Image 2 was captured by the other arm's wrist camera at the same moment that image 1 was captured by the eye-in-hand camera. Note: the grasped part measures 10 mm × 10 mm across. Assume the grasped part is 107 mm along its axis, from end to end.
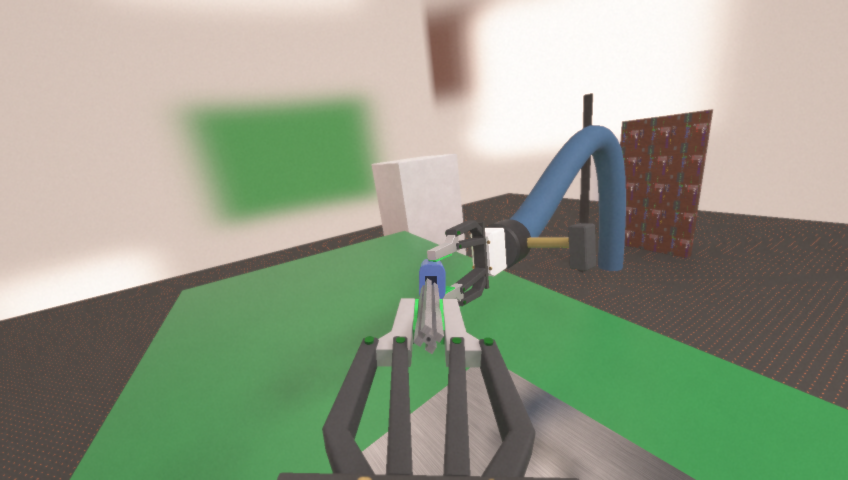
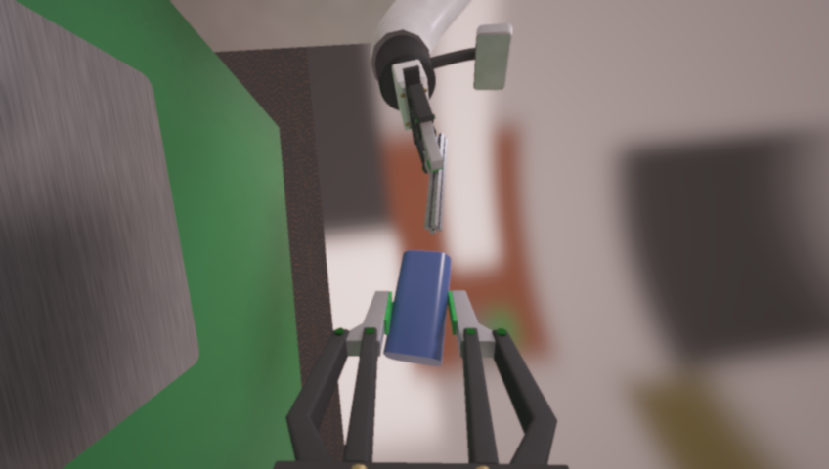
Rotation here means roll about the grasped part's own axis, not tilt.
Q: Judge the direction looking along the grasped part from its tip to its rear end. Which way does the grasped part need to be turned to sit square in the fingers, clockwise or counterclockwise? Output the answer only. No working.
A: clockwise
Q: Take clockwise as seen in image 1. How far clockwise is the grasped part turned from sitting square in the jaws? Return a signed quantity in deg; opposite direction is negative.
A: 32
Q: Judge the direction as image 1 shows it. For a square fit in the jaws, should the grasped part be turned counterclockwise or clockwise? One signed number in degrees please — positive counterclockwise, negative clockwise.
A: 32
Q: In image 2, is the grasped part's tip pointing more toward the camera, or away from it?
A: toward
